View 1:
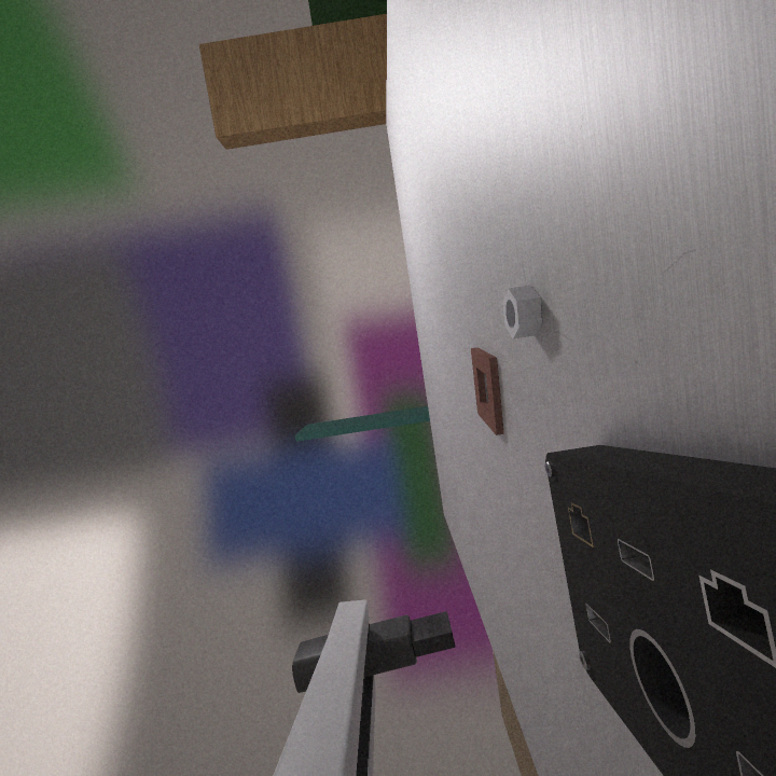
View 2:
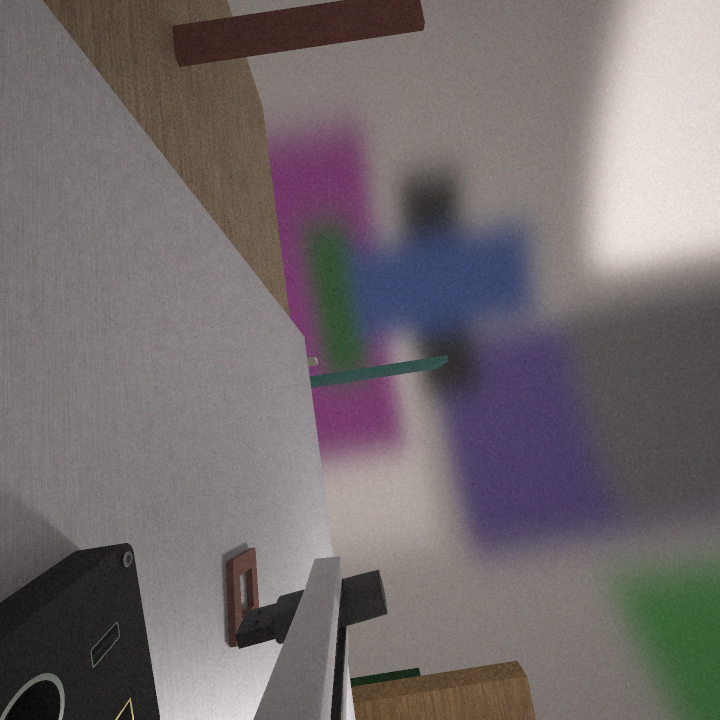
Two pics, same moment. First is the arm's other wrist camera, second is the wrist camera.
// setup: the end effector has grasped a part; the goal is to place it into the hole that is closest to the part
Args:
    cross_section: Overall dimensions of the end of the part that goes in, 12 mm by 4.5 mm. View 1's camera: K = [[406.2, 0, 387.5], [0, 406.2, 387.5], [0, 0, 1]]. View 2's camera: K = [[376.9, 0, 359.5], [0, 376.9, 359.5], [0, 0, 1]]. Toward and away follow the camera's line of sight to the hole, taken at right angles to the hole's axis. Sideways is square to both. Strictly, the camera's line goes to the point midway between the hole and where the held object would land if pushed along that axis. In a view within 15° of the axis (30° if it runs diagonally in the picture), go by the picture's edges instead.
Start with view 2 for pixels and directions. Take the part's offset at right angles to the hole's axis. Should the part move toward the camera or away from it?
toward
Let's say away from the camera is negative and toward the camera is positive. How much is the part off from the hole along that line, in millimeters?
-3.4 mm
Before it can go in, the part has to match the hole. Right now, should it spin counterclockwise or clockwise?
counterclockwise
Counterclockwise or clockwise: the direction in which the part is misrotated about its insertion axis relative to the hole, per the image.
clockwise
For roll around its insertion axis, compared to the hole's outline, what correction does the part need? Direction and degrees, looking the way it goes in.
Counterclockwise 2.4°
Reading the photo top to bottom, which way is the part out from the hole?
Toward the bottom
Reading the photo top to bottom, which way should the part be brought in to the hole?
Toward the top
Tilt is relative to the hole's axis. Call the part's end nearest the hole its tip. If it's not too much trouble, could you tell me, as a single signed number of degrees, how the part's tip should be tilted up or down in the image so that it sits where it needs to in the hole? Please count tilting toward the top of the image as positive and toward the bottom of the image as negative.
+5.4°
